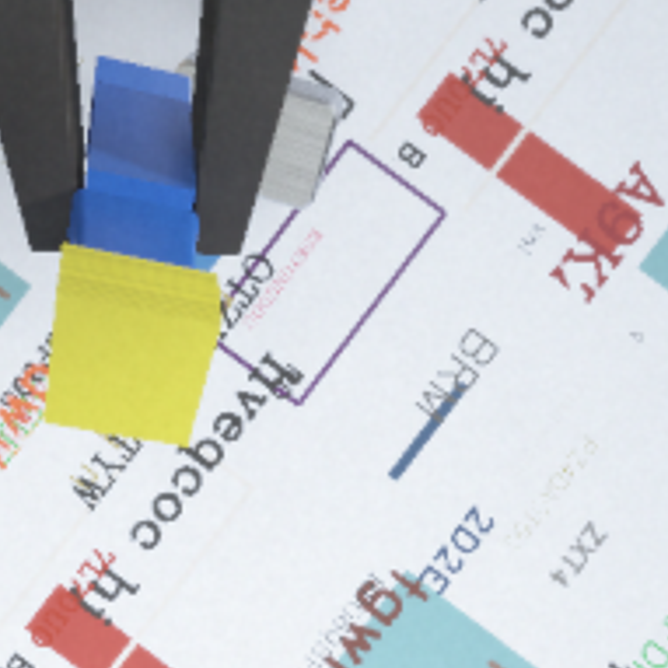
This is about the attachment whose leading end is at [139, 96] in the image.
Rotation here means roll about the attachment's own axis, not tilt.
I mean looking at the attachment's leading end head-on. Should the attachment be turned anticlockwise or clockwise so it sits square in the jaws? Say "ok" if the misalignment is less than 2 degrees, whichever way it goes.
clockwise
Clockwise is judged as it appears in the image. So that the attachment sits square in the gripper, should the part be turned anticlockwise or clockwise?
anticlockwise
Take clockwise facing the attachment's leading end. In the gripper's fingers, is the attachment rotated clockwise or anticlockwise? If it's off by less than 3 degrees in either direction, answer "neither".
anticlockwise
